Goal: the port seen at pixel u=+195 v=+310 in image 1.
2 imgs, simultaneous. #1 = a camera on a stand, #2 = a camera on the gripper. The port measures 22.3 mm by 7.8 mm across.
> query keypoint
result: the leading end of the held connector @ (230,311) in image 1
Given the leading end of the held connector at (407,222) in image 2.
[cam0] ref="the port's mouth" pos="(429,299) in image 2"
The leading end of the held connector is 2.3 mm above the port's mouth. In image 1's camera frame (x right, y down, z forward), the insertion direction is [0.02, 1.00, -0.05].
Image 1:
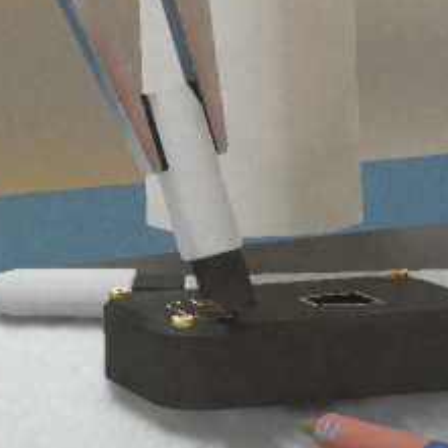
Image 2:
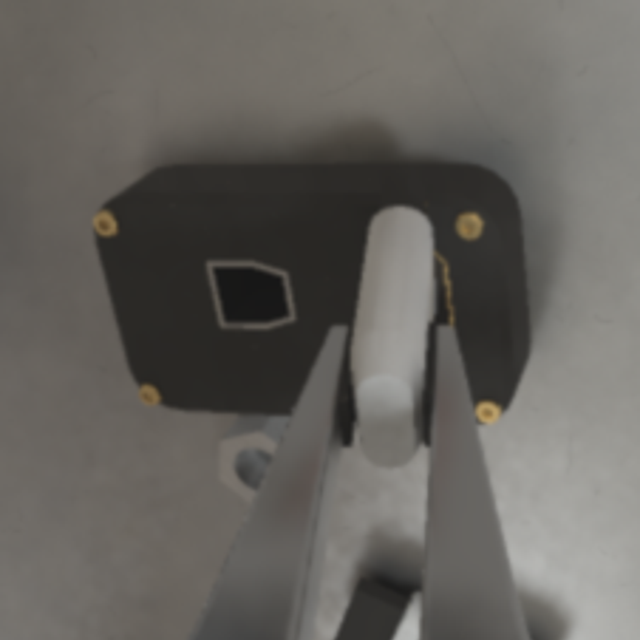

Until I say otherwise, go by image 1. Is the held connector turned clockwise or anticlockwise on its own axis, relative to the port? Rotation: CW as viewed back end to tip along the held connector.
clockwise
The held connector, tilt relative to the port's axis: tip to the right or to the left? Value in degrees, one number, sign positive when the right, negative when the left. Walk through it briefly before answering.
Tip at (230,311)
50 mm back along its center line: (165,97)
If it were straight, that would be at (224,89)
The difference has a component of 58.8 px to the left
At about 4.39 px/mm, that's 58.8 / 4.39 = 13.4 mm
Its back end leans asin(13.4 / 50) = 16° that way, so its tip points to the right
=> 16
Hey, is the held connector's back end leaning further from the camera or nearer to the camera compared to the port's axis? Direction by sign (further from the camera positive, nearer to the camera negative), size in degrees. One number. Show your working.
If it were straight, the held connector would be seen about 80° from end-on
It's seen about 87° from end-on
Its back end leans 87 - 80 = 7° further from the camera, so its tip points nearer to the camera
=> 7
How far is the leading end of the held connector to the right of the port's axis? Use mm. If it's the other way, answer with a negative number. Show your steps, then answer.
Tip at (230,311), port at (195,310)
Gap along the axis ≈ 2.3 mm
Pushed straight in, it lands at (230,322)
Its miss has a component of 35.0 px to the right
Scale that way ≈ 4.38 px/mm
Offset = 35.0 / 4.38 = 8.0 mm
=> 8.0
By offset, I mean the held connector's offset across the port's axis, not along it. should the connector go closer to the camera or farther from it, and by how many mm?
farther from the camera, 15.1 mm
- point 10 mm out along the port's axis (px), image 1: (194,266)
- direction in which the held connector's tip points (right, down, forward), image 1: [0.27, 0.94, -0.20]
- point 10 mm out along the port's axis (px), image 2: (414,324)
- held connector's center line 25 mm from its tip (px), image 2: (398,307)
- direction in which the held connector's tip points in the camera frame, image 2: [0.00, -0.61, 0.79]
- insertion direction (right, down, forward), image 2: [0.23, -0.44, 0.87]
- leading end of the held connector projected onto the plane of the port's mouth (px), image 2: (411,217)
